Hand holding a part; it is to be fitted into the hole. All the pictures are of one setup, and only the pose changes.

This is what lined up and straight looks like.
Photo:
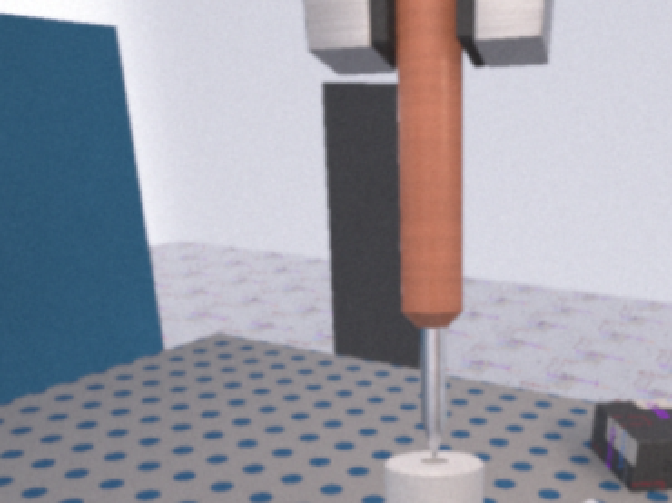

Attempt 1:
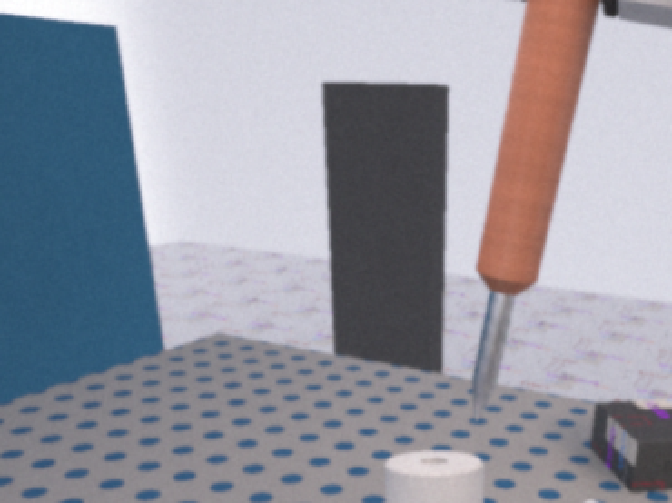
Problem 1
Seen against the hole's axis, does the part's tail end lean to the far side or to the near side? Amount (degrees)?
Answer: Near side, 9°
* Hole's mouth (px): (434, 460)
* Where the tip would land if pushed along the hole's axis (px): (476, 460)
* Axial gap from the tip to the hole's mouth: 0.005 m

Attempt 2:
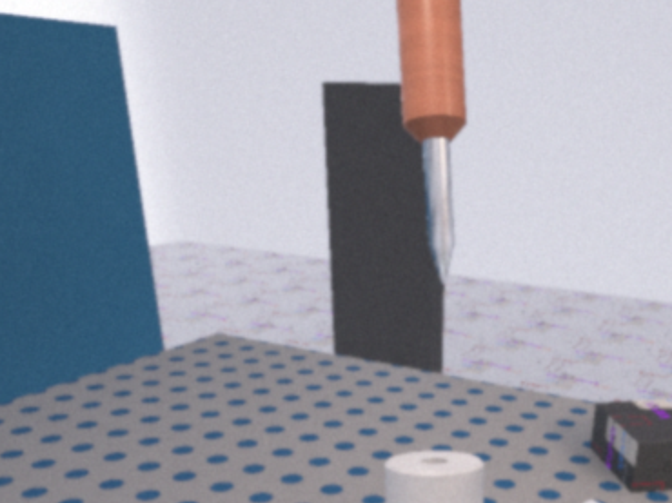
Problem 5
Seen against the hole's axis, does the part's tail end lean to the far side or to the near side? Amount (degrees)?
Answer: Far side, 6°
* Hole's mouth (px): (434, 460)
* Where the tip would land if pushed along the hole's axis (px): (445, 460)
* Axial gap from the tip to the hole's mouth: 0.022 m

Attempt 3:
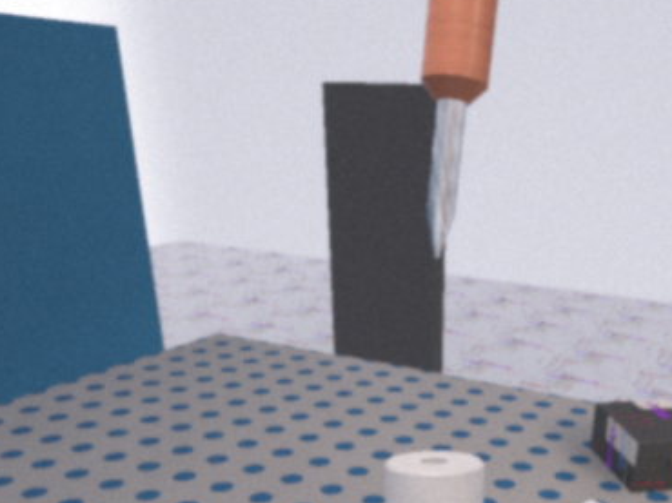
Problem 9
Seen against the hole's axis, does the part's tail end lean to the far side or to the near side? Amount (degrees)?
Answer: Far side, 1°
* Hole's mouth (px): (434, 460)
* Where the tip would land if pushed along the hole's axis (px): (438, 468)
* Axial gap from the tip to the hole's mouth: 0.025 m

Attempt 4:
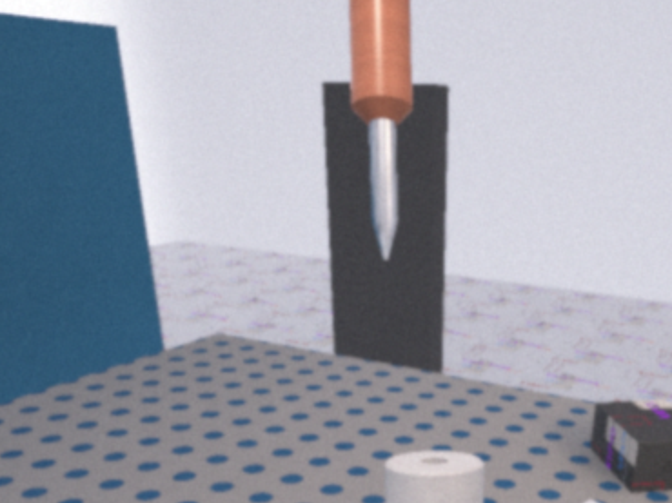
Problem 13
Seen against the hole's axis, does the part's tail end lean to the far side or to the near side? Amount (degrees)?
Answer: Far side, 9°
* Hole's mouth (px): (434, 460)
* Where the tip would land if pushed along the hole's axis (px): (390, 453)
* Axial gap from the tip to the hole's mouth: 0.025 m

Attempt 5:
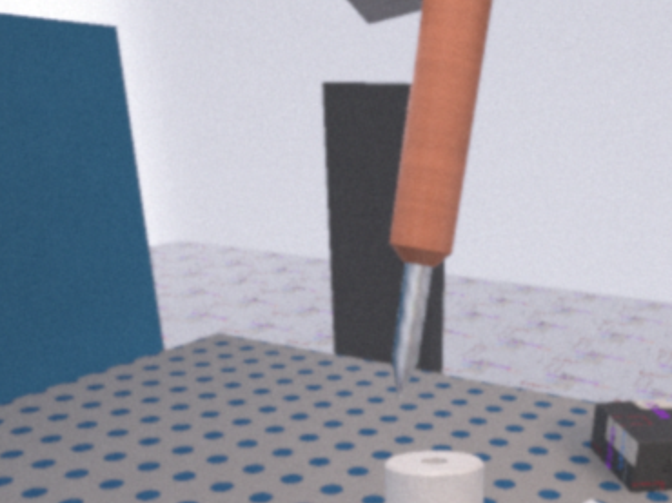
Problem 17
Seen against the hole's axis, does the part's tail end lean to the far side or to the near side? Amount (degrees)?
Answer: Near side, 3°
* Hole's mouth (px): (434, 460)
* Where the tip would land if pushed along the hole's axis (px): (400, 461)
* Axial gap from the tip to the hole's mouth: 0.008 m

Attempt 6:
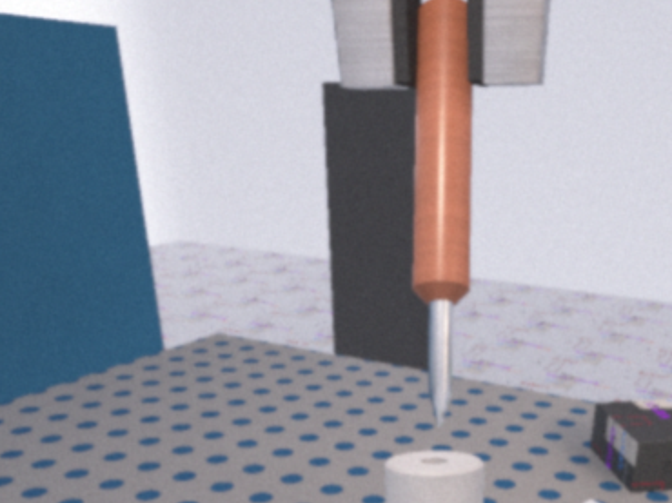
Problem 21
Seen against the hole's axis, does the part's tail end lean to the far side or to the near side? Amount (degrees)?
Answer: Far side, 18°
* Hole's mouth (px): (434, 460)
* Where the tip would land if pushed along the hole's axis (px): (439, 456)
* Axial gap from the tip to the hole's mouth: 0.004 m
